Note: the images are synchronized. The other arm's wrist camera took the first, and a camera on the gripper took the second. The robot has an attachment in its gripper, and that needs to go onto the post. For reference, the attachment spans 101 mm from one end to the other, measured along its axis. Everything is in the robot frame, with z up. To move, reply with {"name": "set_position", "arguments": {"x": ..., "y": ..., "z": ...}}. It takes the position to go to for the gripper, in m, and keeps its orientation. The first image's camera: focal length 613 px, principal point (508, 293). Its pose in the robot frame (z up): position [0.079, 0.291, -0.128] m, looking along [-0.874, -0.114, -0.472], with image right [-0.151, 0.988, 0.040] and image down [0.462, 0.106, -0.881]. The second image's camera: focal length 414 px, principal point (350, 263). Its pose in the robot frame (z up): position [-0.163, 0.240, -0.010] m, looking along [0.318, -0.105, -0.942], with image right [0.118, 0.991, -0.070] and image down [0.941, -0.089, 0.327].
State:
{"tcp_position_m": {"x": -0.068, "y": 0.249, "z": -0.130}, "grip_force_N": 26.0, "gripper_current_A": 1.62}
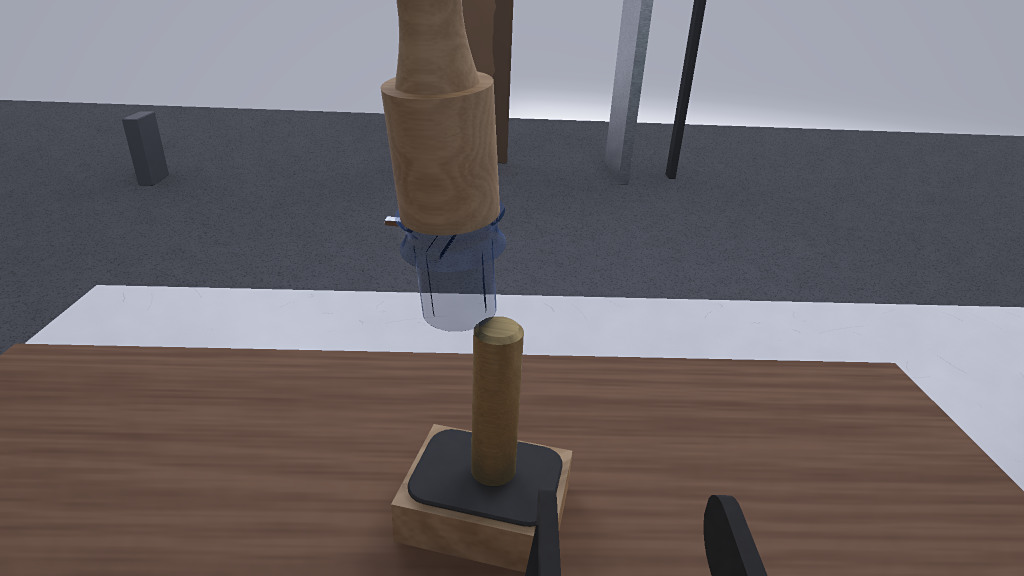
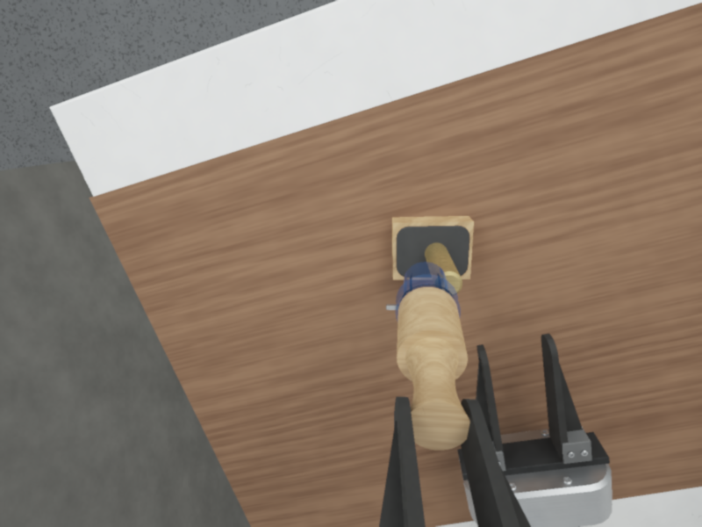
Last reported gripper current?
1.62 A
